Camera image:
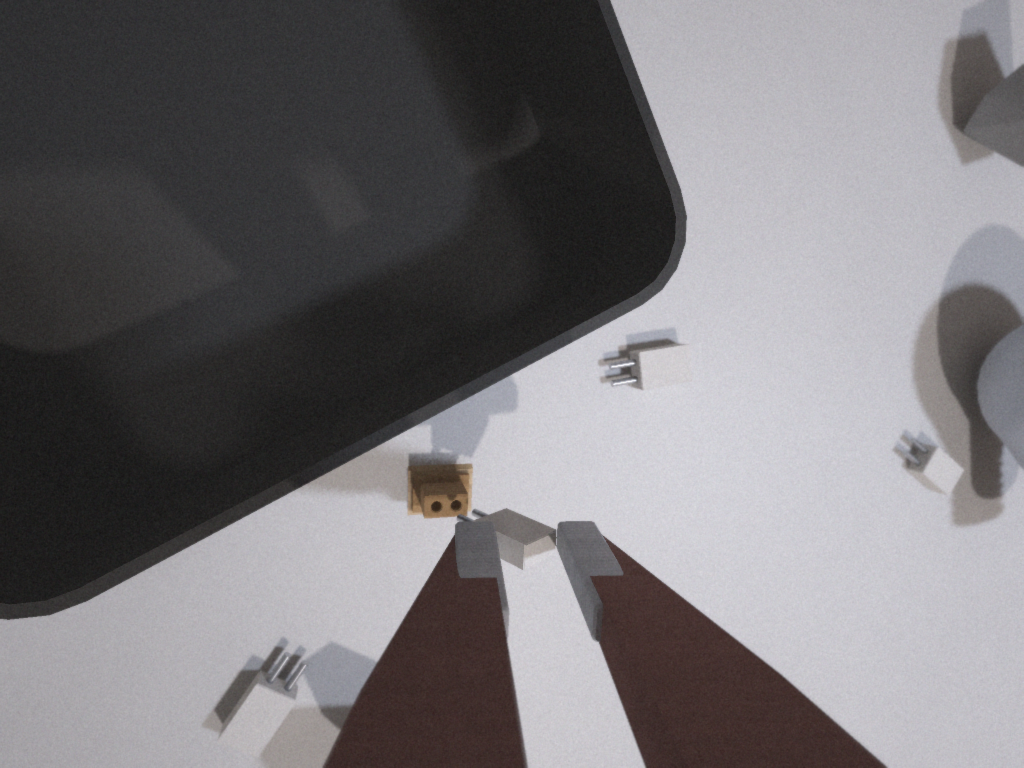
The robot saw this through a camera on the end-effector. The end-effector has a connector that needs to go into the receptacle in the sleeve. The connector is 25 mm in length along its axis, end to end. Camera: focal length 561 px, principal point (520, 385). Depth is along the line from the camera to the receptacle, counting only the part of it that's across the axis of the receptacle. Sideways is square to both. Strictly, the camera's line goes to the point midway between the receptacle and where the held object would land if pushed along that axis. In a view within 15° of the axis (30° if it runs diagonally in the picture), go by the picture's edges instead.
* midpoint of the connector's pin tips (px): (467, 514)
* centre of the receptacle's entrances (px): (446, 506)
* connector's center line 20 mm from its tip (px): (525, 542)
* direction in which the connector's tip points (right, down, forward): [-0.73, -0.16, 0.66]
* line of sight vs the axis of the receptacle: 24 degrees
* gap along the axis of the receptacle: 3.9 mm
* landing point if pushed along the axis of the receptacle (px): (464, 509)
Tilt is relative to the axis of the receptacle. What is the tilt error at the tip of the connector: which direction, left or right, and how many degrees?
Left, 28°
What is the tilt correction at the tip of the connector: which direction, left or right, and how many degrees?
Right, 28°
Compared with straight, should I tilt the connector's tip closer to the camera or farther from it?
Farther from the camera.
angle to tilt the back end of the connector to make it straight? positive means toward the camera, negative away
+14°
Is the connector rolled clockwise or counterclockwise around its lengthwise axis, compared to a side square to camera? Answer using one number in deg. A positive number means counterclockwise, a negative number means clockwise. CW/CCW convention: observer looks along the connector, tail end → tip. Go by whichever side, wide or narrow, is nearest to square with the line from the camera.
33
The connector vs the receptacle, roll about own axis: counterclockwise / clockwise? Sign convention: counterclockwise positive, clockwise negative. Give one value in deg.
0
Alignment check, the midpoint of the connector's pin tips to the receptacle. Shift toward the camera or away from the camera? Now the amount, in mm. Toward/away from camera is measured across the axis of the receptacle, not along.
toward, 2.9 mm
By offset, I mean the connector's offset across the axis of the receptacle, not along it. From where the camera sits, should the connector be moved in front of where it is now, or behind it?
in front
